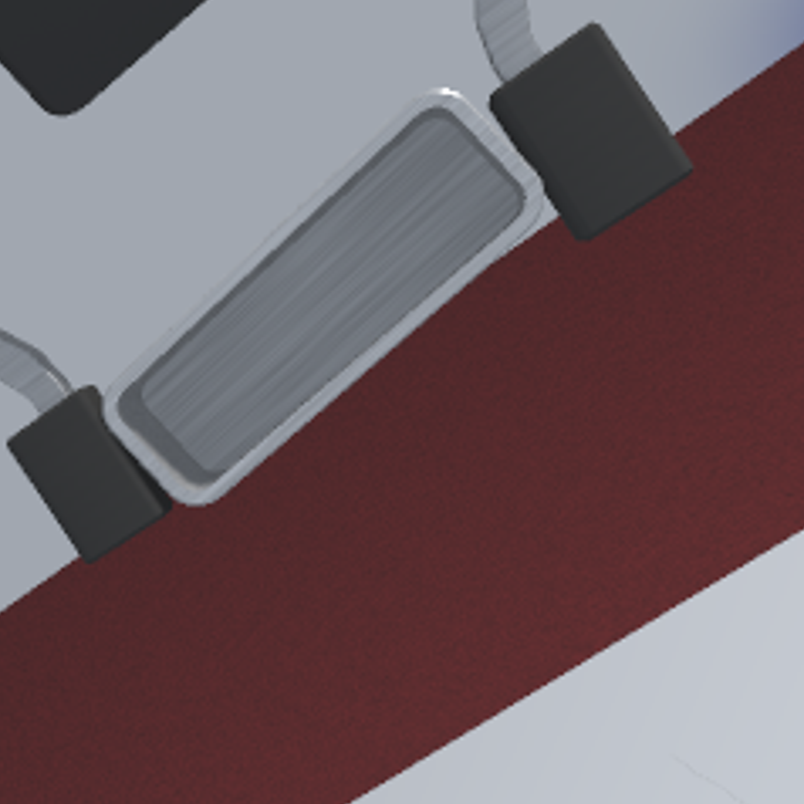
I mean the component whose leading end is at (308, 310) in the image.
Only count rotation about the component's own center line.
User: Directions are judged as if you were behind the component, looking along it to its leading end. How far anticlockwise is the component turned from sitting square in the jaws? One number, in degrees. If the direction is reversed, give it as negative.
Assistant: -8
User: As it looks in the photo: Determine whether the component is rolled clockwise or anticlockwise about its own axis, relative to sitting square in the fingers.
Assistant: Anticlockwise
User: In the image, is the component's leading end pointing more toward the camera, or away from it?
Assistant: Toward
